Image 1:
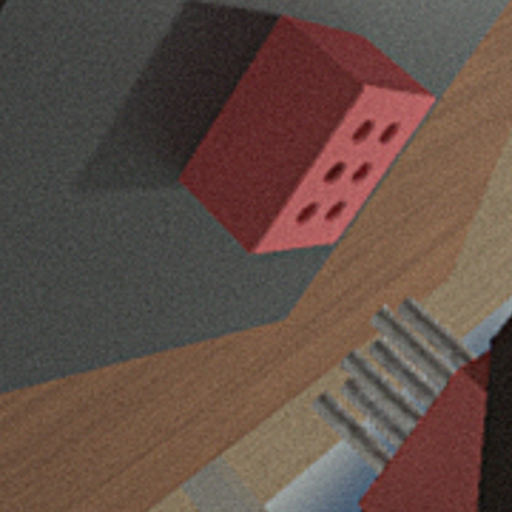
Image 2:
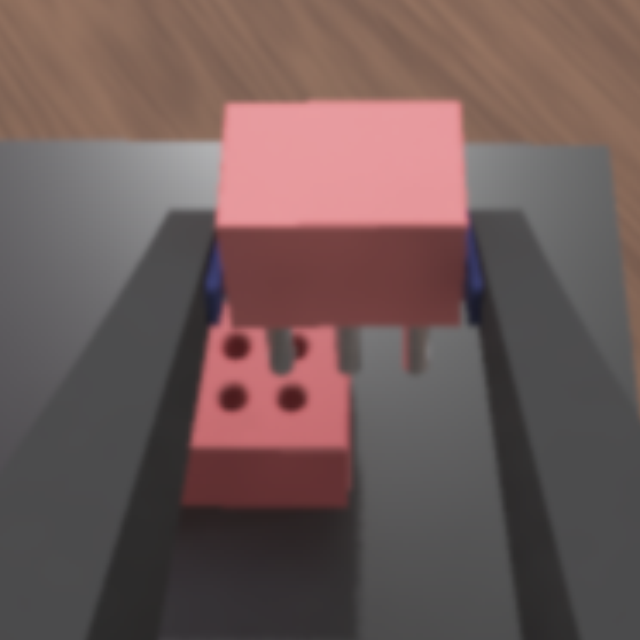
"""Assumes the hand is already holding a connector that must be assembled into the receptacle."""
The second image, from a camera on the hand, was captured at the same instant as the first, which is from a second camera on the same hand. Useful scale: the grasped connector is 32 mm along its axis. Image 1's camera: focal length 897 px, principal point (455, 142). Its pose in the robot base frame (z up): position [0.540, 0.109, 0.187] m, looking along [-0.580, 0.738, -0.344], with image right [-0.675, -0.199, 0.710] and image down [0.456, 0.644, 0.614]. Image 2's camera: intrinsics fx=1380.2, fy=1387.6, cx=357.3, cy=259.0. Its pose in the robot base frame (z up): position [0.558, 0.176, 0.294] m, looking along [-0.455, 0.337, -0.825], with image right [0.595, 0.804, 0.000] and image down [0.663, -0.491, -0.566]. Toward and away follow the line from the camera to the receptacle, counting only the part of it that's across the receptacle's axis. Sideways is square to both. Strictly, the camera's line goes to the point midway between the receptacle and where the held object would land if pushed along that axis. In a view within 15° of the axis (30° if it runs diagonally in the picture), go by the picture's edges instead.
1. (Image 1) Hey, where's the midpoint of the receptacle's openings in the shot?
(348, 173)
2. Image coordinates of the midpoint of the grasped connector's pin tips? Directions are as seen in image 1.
(361, 350)
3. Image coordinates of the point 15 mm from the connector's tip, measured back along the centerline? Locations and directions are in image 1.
(437, 422)
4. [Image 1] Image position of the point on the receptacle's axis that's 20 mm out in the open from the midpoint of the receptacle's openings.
(438, 257)
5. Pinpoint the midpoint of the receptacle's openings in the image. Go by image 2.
(234, 371)
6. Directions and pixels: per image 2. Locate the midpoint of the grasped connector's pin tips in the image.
(348, 336)
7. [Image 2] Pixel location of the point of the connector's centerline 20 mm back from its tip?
(344, 233)
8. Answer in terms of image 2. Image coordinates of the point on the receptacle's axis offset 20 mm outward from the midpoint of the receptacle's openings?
(222, 291)
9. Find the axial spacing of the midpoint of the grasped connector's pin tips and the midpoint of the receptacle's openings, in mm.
21.3 mm
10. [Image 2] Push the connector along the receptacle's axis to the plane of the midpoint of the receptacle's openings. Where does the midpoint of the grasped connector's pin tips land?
(349, 419)
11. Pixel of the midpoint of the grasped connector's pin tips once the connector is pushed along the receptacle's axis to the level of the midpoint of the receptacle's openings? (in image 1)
(268, 254)
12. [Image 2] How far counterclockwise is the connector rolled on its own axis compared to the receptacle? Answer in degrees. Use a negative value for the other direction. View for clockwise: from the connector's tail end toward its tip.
+1
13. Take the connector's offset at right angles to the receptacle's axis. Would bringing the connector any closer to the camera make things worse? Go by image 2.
Yes
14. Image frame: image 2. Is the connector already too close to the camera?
Yes
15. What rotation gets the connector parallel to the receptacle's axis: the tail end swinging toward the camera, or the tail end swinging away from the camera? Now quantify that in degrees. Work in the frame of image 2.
Toward, 3°
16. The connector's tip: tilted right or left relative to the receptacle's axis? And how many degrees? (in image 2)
Right, 1°
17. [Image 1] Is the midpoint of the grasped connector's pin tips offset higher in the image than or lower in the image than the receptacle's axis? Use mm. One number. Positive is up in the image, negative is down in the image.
-17.5
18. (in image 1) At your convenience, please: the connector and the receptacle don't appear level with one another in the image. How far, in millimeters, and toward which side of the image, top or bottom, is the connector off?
Toward the bottom, 17.5 mm
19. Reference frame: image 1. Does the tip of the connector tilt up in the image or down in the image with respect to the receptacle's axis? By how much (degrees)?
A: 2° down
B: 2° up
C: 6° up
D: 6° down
A
